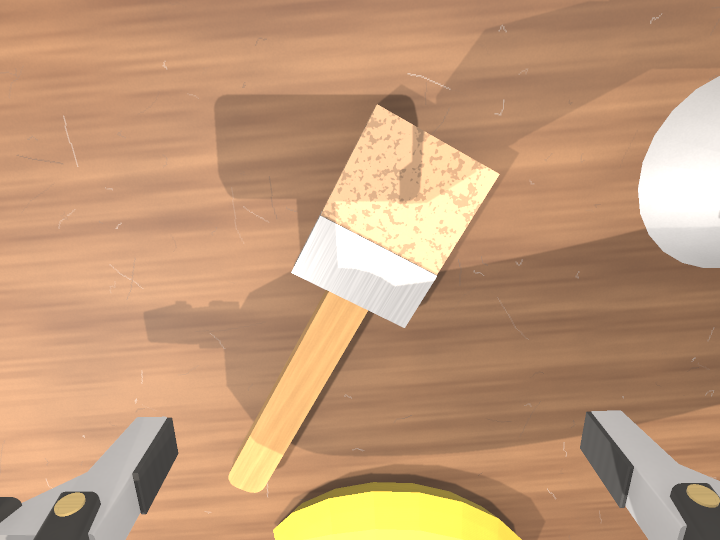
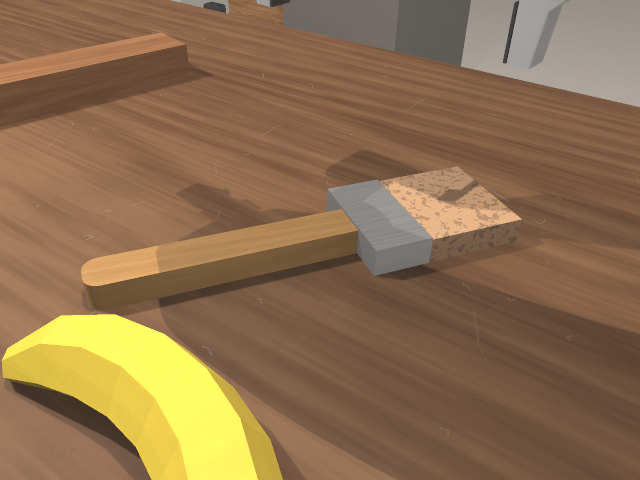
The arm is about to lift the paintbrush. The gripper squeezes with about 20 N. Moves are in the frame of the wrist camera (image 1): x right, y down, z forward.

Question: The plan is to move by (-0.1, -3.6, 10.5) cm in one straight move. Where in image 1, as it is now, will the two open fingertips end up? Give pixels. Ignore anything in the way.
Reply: (266, 275) and (470, 272)

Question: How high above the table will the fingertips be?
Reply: -1.7 cm

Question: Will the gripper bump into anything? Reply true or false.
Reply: true
